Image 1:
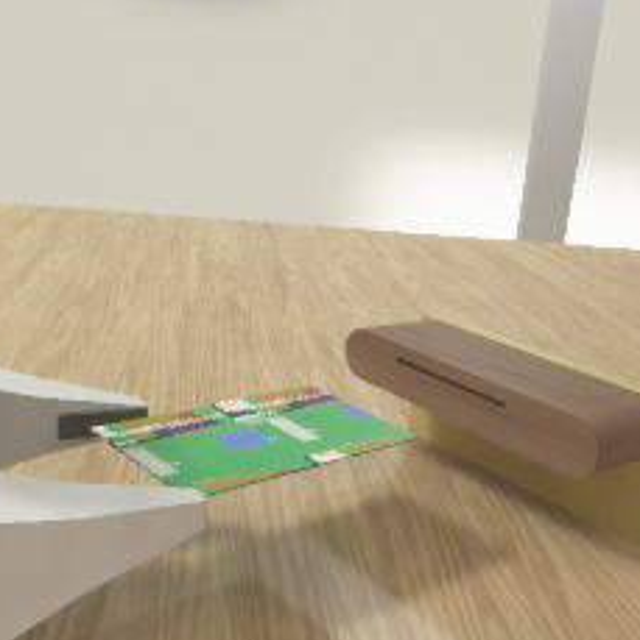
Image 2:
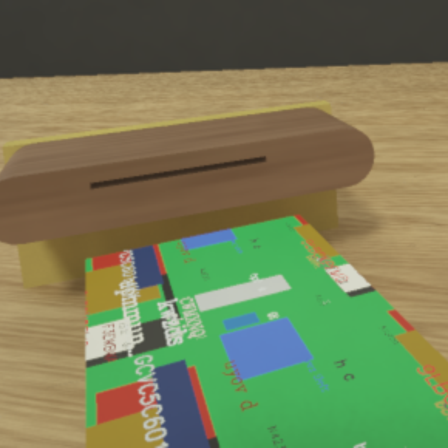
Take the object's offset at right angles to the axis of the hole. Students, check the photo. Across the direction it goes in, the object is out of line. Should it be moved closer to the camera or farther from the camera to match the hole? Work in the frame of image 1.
Closer
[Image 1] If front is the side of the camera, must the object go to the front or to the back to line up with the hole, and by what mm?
To the front, 2.6 mm.
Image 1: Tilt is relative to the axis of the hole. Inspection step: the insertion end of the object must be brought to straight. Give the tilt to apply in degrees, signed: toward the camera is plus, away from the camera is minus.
3°
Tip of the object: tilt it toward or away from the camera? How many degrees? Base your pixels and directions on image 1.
Toward, 3°
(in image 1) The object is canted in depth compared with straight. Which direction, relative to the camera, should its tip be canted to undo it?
Toward the camera
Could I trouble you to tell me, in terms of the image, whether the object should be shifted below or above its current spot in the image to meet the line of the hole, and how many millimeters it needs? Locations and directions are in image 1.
Above, 4.6 mm
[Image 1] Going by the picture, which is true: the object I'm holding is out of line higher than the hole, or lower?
lower
